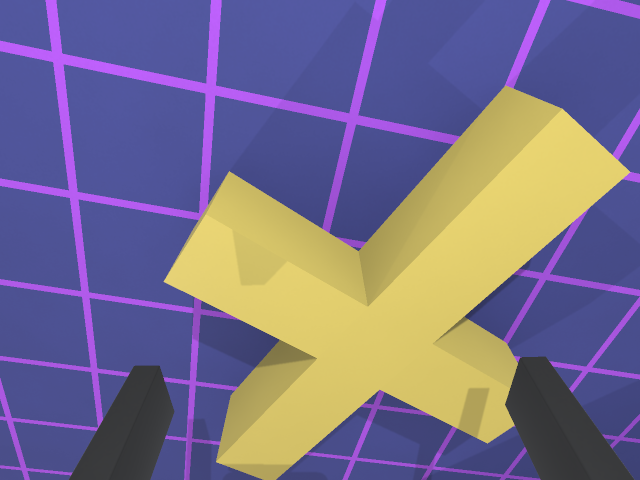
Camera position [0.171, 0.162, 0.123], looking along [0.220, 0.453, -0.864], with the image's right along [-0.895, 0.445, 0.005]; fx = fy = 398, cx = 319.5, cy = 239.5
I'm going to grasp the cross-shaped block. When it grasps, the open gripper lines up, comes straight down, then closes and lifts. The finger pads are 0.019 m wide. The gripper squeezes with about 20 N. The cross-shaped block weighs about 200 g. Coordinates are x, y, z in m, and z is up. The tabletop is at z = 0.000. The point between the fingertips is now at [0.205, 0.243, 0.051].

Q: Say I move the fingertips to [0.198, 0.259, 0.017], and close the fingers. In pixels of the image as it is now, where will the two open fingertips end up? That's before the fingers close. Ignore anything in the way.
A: [241, 333] and [500, 327]

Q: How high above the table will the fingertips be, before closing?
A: 0.017 m

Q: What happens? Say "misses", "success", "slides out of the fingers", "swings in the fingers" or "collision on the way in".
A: success

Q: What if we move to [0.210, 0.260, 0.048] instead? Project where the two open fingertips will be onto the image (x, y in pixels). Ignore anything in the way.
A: [191, 421] and [502, 414]

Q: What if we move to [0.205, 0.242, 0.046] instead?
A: [172, 371] and [502, 364]
